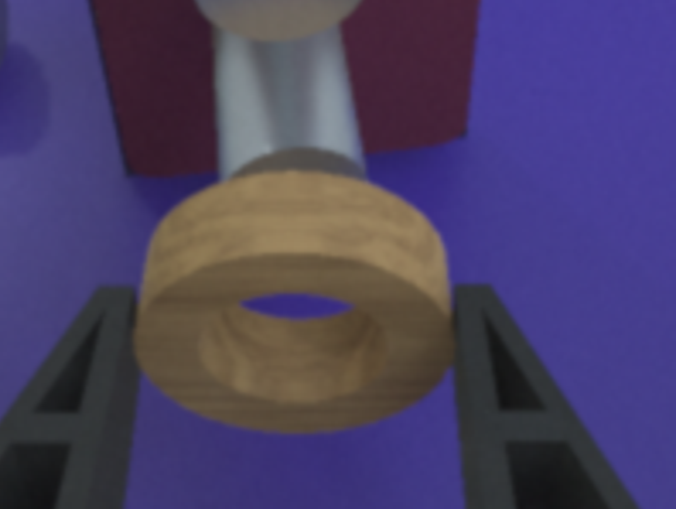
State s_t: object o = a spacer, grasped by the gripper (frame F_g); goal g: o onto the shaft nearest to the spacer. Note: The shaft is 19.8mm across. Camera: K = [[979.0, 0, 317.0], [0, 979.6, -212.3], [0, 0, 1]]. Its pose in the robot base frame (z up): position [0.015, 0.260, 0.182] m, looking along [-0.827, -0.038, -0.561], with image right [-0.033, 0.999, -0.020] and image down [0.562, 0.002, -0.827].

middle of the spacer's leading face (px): [296, 267]
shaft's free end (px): [294, 193]
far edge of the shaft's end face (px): [298, 235]
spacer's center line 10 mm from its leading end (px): [294, 347]
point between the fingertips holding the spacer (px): [295, 313]
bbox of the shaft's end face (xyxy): [220, 147, 366, 236]
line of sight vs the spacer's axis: 57.1 degrees
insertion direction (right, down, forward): [-0.12, -0.56, 0.82]
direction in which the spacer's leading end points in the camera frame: [0.01, -0.51, 0.86]
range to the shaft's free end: 14.2 cm
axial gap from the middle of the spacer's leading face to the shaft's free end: 10.0 mm
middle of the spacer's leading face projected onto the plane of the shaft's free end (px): [289, 196]
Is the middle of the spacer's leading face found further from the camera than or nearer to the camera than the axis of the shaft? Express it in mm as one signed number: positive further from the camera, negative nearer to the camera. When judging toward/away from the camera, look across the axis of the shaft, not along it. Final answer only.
0.5
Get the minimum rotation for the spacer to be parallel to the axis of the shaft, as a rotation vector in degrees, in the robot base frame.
[0, 3, 7]
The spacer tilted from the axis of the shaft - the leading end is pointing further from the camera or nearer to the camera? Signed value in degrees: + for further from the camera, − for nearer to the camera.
3.4
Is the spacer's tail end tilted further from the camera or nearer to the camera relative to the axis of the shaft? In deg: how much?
nearer, 3.4 degrees
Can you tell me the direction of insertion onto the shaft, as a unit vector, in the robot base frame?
[-0.99, -0.15, 0.00]
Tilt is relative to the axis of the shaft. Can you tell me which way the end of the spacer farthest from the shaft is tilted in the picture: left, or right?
Left
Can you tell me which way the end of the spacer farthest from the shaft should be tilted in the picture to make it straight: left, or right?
Right
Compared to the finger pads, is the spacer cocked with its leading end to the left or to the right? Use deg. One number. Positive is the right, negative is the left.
0.0
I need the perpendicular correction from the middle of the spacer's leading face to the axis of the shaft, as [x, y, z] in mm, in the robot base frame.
[-0.1, 0.7, 0.5]
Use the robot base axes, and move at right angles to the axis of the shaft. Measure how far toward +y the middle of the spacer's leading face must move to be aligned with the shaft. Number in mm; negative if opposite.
0.7
